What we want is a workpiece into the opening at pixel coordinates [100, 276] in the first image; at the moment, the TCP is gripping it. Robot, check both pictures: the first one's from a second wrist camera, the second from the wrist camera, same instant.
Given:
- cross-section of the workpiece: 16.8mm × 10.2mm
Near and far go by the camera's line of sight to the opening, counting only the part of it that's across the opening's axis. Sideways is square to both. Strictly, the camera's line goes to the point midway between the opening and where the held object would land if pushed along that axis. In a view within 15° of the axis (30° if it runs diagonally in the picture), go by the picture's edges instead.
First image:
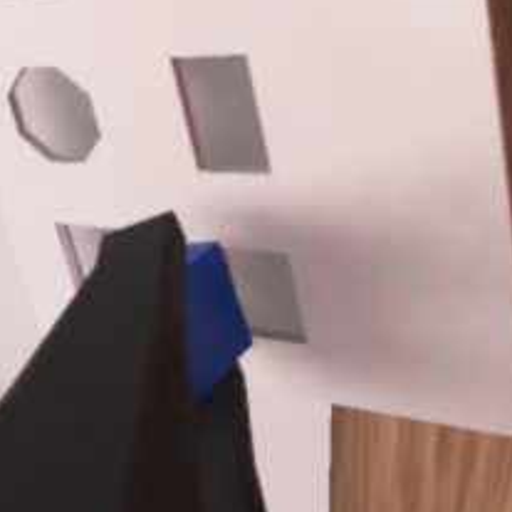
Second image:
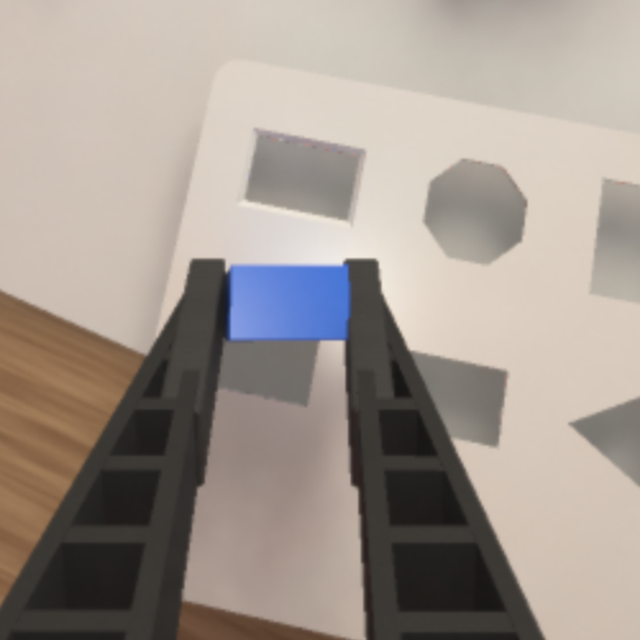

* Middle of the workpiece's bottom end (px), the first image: [209, 293]
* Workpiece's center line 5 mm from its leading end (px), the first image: [191, 309]
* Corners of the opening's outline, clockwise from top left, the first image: [59, 227], [115, 232], [141, 325], [87, 316]
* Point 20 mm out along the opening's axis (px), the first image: [29, 351]
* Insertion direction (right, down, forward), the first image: [0.51, -0.42, 0.75]
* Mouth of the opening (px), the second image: [301, 177]
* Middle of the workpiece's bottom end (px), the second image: [277, 307]
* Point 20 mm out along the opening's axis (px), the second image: [296, 162]
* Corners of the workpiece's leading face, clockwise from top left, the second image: [226, 274], [329, 275], [329, 340], [224, 341]
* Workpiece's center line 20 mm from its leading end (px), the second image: [287, 303]
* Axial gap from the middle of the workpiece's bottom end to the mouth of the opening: 1.4 mm
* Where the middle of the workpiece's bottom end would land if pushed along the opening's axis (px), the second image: [278, 307]
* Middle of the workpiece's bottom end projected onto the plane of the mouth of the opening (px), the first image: [213, 288]

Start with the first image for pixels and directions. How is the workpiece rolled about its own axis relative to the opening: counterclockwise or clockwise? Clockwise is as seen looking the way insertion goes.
Counterclockwise

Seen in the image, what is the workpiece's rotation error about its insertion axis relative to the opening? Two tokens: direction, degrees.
anticlockwise 11

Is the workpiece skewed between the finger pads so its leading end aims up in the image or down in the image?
Down

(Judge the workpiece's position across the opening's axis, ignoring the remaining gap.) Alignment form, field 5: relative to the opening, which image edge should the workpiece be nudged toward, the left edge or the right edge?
Left edge

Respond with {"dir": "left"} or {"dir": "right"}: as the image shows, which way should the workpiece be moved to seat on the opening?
{"dir": "left"}

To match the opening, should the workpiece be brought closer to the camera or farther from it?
Farther

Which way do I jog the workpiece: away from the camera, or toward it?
away

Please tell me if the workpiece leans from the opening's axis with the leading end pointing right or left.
Right

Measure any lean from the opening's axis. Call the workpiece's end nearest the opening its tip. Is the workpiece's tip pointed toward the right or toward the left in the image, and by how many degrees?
Toward the right, 7°

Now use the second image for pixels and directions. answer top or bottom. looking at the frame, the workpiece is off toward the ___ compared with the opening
bottom

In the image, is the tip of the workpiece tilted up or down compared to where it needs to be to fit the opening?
down

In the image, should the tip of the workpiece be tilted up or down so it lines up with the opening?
up
